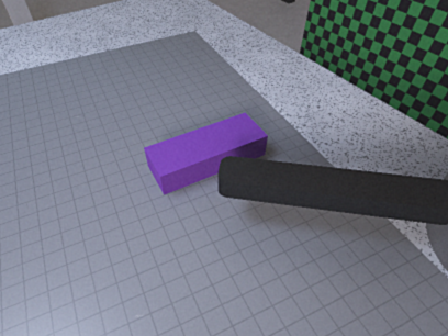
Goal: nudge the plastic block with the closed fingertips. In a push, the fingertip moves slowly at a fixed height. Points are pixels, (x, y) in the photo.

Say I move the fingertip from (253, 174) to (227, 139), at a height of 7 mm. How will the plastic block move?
It slides, and turns counterclockwise by about 35° (seen from above).
